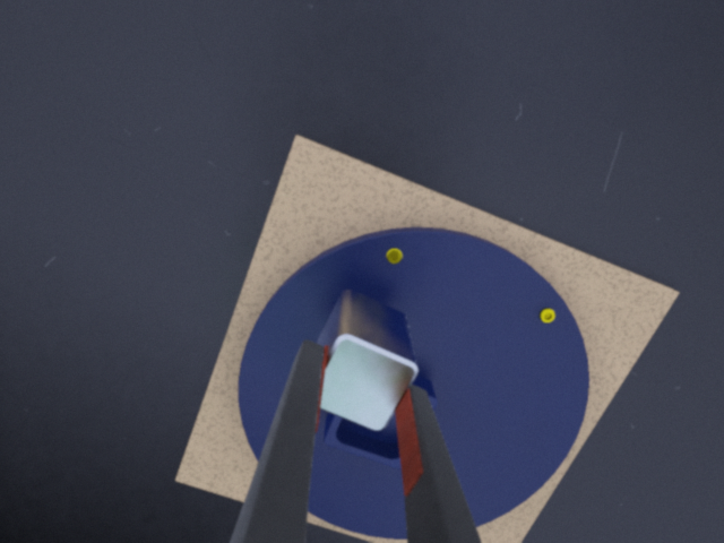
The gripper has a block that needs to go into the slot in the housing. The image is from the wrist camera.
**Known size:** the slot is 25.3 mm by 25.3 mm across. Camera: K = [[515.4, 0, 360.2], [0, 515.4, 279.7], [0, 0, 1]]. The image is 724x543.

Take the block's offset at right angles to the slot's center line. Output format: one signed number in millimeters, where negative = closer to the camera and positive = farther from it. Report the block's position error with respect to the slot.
-35

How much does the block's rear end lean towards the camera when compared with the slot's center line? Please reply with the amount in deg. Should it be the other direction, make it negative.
-0.9

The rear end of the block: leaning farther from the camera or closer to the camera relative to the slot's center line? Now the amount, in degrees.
Farther, 0.9°

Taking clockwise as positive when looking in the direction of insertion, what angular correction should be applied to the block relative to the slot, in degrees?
-3.9°

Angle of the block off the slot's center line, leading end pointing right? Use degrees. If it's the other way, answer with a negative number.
0.4

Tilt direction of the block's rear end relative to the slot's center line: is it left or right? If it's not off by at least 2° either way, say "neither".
neither

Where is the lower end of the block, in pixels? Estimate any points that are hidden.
[361, 330]

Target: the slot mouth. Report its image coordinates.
[379, 422]

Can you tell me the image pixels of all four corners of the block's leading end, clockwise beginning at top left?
[346, 289], [406, 316], [376, 368], [318, 343]

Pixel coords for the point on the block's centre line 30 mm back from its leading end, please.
[362, 378]

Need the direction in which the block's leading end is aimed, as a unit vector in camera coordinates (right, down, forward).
[0.00, -0.33, 0.94]

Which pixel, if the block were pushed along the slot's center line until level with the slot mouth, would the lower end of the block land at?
[361, 329]

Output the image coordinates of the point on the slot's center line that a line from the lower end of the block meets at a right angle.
[379, 423]

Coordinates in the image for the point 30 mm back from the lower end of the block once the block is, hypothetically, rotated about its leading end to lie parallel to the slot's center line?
[362, 376]
